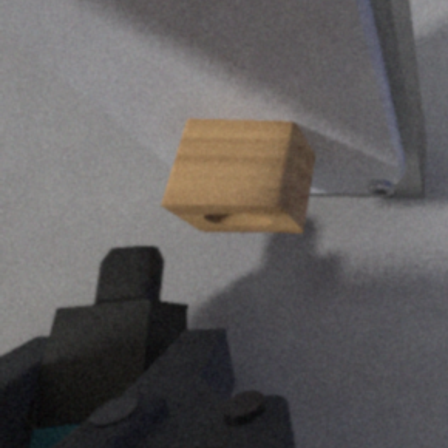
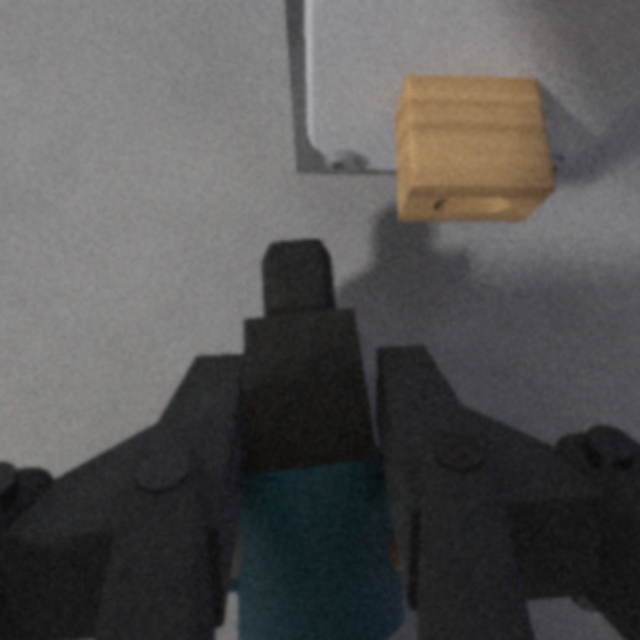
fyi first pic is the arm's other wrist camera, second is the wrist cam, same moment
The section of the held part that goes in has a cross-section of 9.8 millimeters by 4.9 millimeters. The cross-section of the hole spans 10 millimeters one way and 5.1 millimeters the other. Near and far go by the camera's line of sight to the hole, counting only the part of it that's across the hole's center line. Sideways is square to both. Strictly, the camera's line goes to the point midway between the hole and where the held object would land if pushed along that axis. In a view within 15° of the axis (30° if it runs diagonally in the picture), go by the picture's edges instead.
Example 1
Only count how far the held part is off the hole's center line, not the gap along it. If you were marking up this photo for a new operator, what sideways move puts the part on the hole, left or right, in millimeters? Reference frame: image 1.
Right, 13 mm
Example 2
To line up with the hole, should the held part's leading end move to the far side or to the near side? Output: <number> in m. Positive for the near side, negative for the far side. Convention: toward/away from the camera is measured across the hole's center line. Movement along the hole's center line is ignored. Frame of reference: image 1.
+0.022
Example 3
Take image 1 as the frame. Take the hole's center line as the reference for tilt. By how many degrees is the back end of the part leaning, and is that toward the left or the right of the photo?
8°, toward the right.
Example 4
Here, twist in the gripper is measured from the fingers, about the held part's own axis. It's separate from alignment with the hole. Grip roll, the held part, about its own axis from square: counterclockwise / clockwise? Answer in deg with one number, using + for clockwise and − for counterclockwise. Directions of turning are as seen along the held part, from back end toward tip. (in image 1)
0
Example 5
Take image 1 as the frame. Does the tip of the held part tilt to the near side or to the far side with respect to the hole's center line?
near side
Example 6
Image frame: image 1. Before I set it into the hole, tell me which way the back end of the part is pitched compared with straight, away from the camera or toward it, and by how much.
Away from the camera by 3°
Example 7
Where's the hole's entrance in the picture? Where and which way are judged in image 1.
(237,219)
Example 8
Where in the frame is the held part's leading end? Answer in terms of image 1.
(134,248)
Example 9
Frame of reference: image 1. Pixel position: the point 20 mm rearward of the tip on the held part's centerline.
(119,366)
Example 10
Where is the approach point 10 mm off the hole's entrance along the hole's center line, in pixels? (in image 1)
(224,281)
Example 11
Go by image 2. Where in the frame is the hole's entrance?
(472,205)
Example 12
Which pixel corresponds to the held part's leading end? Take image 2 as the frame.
(295,242)
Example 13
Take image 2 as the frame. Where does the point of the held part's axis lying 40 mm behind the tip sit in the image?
(319,571)
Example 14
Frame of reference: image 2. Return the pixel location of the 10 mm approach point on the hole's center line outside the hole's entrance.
(480,284)
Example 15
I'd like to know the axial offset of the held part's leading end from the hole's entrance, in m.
0.001 m
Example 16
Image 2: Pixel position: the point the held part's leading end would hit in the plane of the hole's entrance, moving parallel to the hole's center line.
(295,232)
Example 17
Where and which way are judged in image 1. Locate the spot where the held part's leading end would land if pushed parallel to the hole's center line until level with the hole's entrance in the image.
(137,241)
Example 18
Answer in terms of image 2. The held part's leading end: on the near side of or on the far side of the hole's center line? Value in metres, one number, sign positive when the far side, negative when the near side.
+0.009
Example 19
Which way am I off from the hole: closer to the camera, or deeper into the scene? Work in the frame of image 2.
Deeper into the scene.
